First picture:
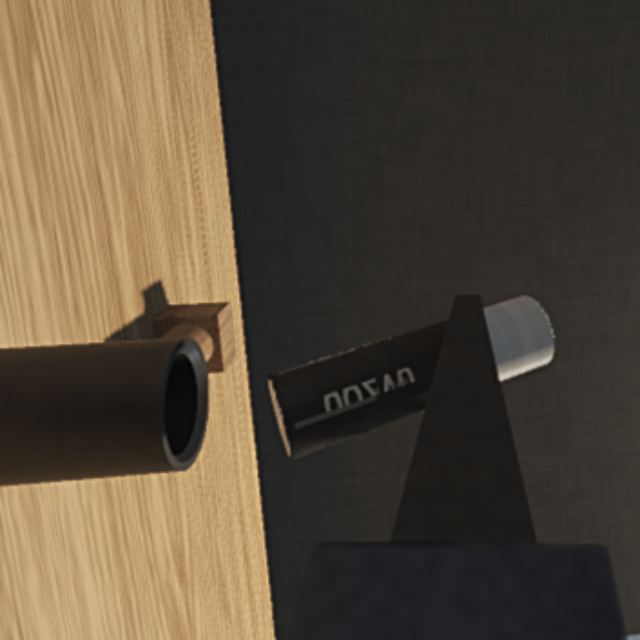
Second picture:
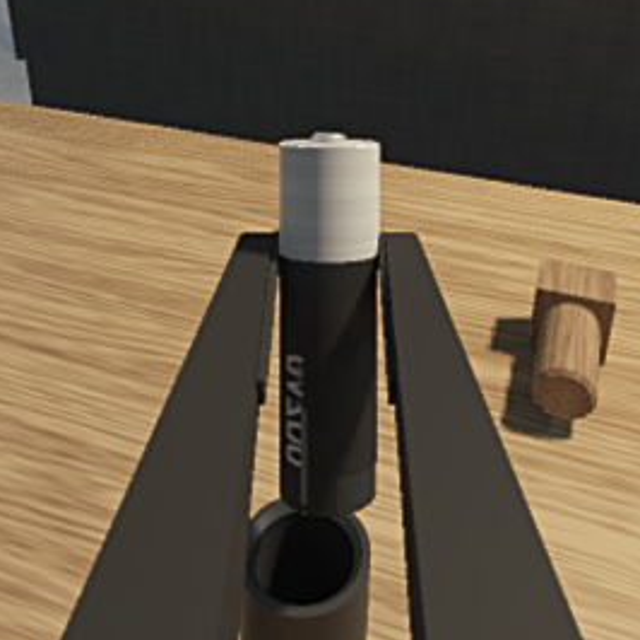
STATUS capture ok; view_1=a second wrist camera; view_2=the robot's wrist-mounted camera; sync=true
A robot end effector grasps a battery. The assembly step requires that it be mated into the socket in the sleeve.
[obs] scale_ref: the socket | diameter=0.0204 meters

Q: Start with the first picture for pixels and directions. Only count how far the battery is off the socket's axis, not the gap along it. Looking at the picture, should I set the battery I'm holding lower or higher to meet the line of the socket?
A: higher

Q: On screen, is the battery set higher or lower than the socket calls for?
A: lower

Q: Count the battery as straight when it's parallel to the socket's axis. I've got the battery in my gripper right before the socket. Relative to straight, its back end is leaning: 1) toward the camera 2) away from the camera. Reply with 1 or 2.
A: 2

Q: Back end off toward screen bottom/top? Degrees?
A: Toward screen top, 15°

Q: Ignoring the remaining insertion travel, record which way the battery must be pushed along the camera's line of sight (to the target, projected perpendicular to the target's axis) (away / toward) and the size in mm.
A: Toward, 2.1 mm

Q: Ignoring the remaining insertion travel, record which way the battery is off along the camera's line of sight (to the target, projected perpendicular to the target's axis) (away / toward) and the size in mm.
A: Away, 2.1 mm
